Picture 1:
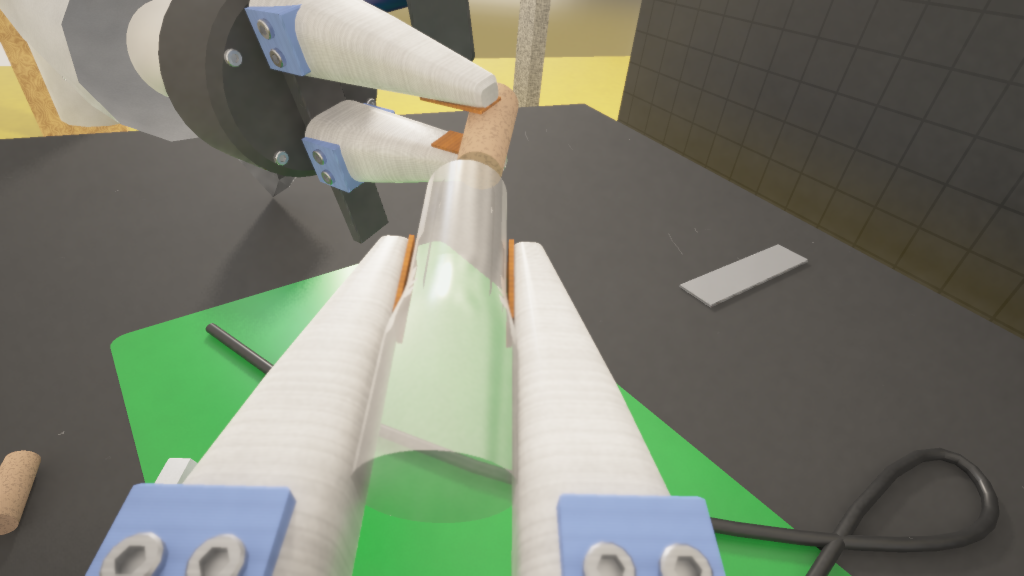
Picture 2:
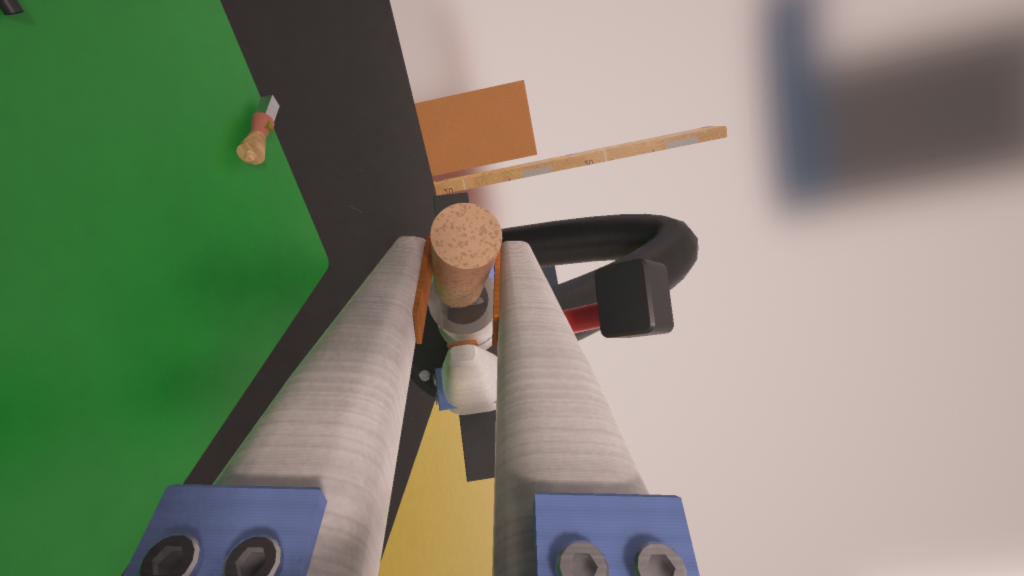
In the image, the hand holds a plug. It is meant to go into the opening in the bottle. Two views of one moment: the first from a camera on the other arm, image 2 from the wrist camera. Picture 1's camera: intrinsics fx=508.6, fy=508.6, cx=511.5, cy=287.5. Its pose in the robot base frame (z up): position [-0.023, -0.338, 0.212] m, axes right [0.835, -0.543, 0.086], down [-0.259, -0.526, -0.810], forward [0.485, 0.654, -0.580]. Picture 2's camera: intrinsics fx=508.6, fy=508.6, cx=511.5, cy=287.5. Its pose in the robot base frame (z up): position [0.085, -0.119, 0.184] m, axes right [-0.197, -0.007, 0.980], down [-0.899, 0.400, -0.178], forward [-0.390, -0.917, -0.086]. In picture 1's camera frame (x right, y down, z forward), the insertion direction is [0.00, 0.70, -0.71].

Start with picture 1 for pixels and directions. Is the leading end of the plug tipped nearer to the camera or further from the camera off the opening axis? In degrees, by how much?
7.5 degrees further

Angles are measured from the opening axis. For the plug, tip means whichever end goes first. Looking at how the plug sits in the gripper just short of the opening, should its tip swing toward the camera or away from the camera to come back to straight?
Its tip should swing 7.5° toward the camera.

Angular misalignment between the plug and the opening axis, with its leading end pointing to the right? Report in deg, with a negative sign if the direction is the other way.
-6.1

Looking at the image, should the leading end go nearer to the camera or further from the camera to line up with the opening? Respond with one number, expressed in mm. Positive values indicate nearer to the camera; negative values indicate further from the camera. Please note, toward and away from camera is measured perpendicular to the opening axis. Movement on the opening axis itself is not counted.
0.3
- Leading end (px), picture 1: (478, 171)
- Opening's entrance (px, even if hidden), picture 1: (467, 195)
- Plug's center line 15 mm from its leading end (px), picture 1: (487, 136)
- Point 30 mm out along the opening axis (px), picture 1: (473, 133)
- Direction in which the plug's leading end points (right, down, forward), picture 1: [-0.12, 0.78, -0.62]
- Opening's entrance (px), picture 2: (463, 299)
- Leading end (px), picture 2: (458, 284)
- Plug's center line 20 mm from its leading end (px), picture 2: (463, 255)
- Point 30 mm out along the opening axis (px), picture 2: (456, 278)
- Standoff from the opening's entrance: 11.4 mm
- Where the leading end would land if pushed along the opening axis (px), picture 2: (460, 291)
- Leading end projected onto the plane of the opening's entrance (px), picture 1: (476, 197)

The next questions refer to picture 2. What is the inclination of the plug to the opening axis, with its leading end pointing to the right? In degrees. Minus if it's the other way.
-6.0

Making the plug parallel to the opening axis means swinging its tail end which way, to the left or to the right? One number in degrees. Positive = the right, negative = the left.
-6.0
